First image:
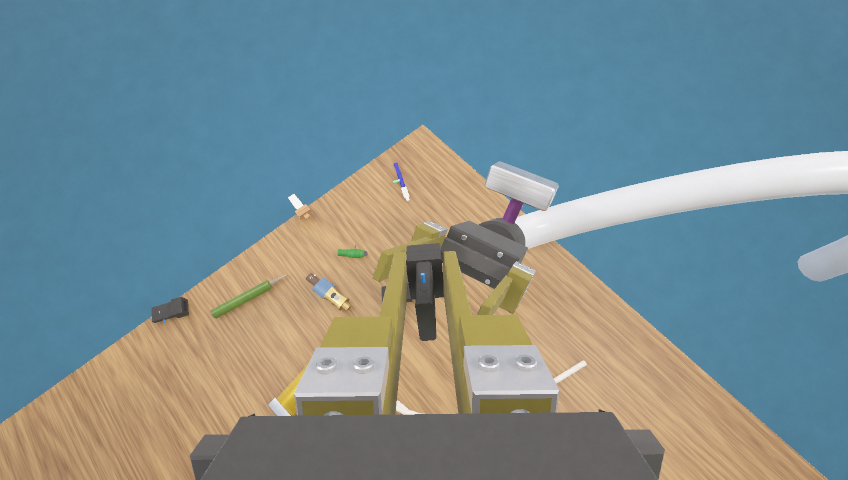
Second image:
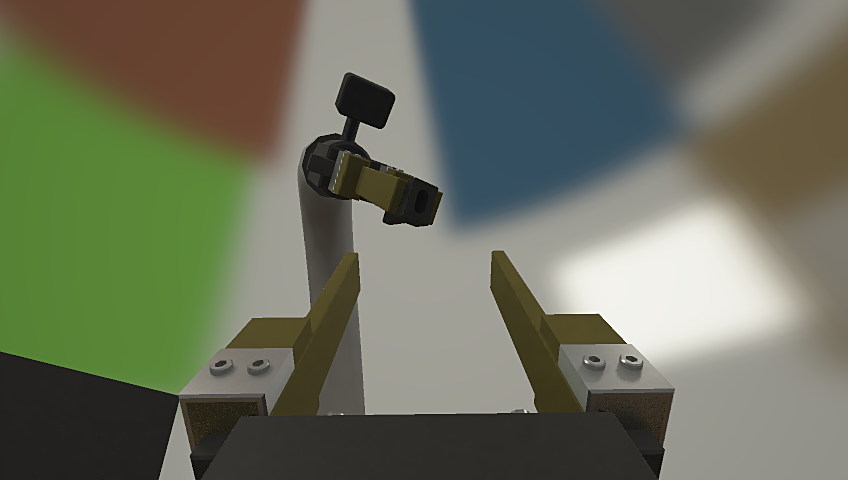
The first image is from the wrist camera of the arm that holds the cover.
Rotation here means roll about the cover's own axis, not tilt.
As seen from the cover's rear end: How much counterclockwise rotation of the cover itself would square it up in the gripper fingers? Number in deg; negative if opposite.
-5
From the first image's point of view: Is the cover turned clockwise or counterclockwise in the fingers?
Counterclockwise
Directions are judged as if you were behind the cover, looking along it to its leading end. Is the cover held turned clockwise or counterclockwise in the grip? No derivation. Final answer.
Counterclockwise
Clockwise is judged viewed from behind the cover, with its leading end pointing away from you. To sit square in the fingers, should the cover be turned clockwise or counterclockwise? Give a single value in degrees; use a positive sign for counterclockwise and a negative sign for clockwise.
-5
